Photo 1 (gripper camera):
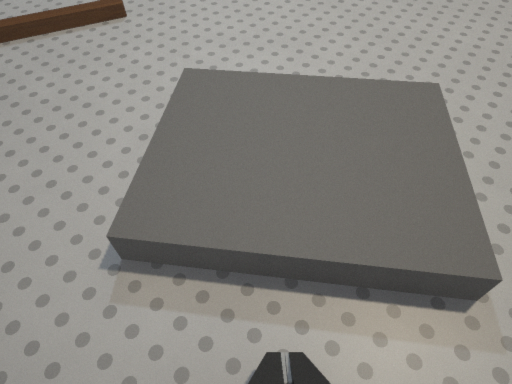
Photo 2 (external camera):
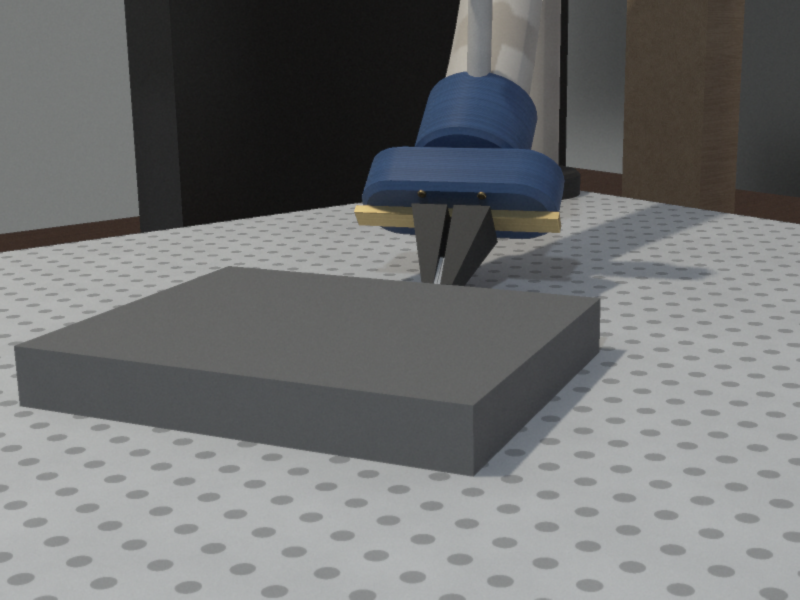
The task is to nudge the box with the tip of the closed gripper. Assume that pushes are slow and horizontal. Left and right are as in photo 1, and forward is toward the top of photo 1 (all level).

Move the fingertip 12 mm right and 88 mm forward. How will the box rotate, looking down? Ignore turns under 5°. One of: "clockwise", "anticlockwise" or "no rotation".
no rotation

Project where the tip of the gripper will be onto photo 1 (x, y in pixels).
(296, 209)

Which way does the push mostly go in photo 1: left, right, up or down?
up

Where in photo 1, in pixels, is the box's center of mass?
(300, 160)
